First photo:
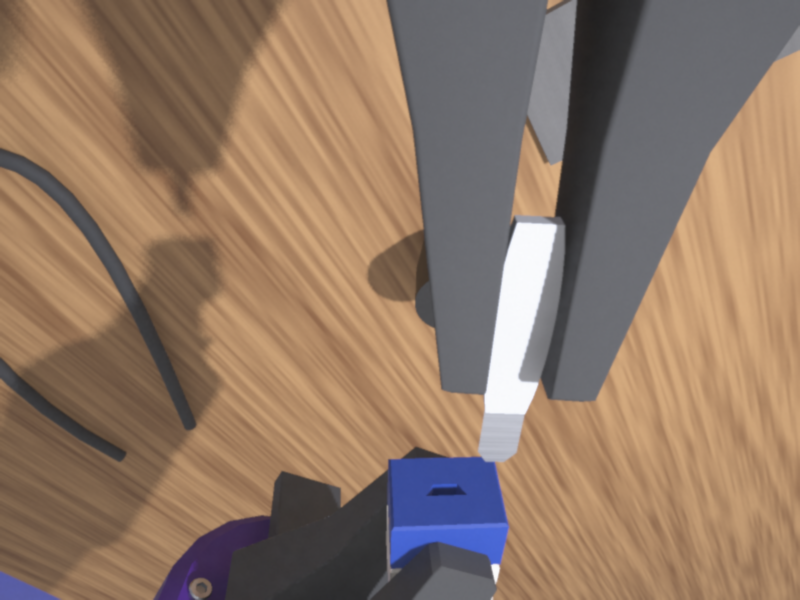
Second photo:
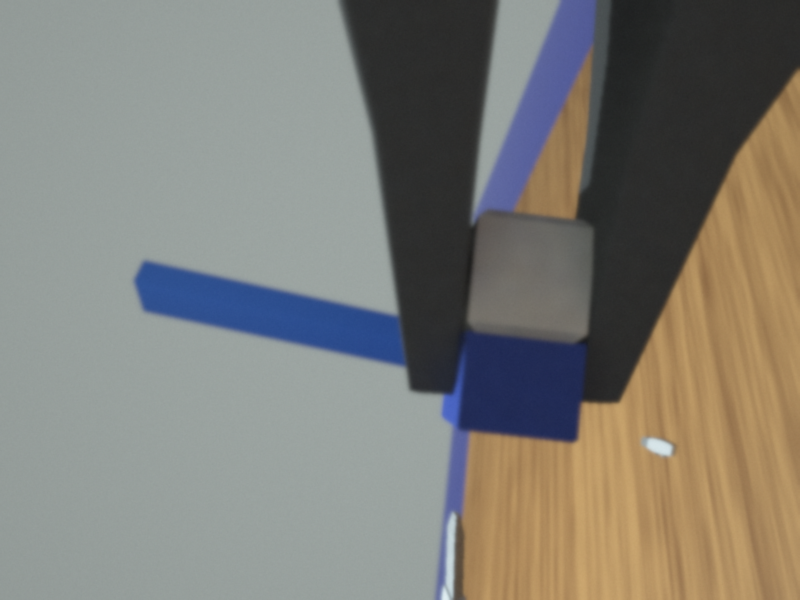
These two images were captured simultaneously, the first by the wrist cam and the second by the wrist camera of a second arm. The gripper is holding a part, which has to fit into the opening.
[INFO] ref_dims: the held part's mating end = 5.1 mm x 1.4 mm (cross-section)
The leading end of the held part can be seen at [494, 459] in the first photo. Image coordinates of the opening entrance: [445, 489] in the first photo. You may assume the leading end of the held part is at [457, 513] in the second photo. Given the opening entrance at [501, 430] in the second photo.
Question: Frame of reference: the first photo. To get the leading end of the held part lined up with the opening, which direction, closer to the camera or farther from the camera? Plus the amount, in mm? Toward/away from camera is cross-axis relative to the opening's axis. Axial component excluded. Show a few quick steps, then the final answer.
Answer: The first photo: leading end at [494, 459], opening at [445, 489]
The second photo: leading end at [457, 513], opening at [501, 430]
Let g be the gap along the axis, d the offset away from the first photo's camera, and s the offset to the right in the first photo
s ≈ 6.1 mm
In the first photo it looks 4.8 mm out along the axis: 0.59 g + 0.8 d - 0.04 s = 4.8
In the second photo it looks 10.7 mm out along the axis: 1.0 g - 0.03 d - 0.06 s = 10.7
Solving: g = 11.0 mm, d = -1.8 mm
Final answer: 1.8 mm farther
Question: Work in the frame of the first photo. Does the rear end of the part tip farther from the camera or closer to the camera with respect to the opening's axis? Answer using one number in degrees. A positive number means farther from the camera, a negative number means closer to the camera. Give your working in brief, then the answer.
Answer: Leading end at [494, 459]
30 mm back along its center line: [530, 265]
If it were straight, that would be at [527, 277]
The difference has a component of 13.0 px farther from the camera
At about 5.07 px/mm, that's 13.0 / 5.07 = 2.6 mm
Its rear end leans asin(2.6 / 30) = 5° that way, so its leading end points closer to the camera
Final answer: 5
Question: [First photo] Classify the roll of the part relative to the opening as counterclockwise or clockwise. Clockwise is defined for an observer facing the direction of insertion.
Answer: Clockwise
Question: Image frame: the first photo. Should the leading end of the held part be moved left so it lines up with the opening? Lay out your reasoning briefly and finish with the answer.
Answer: Leading end at [494, 459], opening at [445, 489]
Gap along the axis ≈ 11.1 mm
Pushed straight in, it lands at [485, 508]
Its miss has a component of 41.8 px right
Scale that way ≈ 6.81 px/mm
Offset = 41.8 / 6.81 = 6.1 mm
Final answer: Yes
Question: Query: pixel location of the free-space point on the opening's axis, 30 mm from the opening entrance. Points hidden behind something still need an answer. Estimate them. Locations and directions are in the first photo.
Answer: [463, 337]
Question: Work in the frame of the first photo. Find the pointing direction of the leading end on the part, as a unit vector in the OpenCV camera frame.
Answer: [-0.06, 0.84, 0.53]
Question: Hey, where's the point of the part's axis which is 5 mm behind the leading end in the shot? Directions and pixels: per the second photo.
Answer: [455, 555]
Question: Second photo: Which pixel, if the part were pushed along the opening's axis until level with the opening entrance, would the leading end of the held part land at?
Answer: [466, 423]
